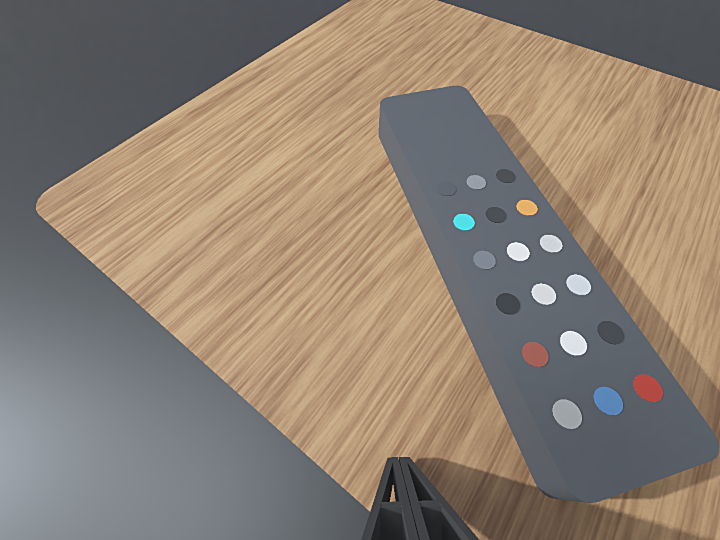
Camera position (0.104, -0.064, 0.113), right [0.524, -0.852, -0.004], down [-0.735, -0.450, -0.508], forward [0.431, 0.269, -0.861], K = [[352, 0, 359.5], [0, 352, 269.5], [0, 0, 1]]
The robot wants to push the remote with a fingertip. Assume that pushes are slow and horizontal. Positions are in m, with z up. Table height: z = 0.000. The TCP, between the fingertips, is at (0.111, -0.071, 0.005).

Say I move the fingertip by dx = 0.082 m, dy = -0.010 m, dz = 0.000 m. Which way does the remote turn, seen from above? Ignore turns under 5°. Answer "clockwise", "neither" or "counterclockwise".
counterclockwise

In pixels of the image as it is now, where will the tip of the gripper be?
(530, 260)

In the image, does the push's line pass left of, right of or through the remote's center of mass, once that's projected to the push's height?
Right of it

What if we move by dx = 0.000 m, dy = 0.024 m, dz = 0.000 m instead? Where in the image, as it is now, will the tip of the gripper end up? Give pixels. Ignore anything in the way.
(324, 415)
